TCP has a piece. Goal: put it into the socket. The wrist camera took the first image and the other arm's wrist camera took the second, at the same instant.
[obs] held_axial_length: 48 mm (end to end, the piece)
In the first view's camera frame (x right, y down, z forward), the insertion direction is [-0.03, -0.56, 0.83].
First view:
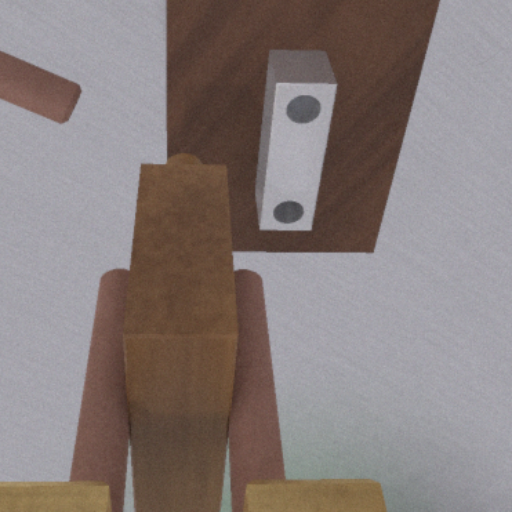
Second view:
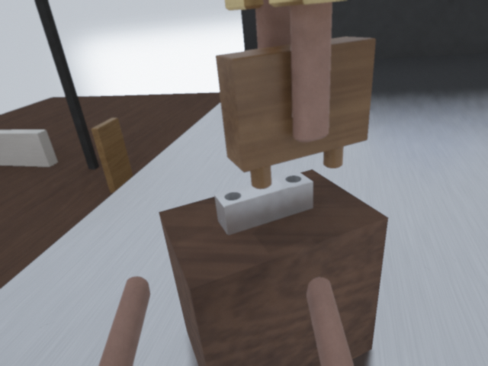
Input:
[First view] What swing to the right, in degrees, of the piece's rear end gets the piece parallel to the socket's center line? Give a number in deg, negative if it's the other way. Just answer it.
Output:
0
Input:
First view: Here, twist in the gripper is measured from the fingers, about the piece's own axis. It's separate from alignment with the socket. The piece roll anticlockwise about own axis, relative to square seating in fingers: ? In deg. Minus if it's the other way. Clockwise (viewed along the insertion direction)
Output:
0
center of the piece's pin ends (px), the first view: x=182, y=222
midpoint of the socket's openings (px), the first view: x=295, y=164
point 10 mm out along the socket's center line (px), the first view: x=301, y=191
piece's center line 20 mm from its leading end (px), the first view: x=181, y=295
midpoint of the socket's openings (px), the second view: x=264, y=187
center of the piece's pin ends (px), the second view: x=298, y=174
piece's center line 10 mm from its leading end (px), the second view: x=298, y=151
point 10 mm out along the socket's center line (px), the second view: x=262, y=168
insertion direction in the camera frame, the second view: [0.08, 0.89, 0.45]
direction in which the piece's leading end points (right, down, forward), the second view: [0.08, 0.89, 0.45]
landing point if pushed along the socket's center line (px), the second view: x=299, y=211
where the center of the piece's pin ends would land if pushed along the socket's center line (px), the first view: x=183, y=171
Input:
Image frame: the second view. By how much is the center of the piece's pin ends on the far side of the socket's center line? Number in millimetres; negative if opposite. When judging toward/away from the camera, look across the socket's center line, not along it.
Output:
-23
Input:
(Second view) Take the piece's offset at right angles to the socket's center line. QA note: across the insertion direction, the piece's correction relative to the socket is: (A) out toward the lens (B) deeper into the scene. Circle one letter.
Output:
B
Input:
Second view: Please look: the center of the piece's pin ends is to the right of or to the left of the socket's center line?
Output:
right
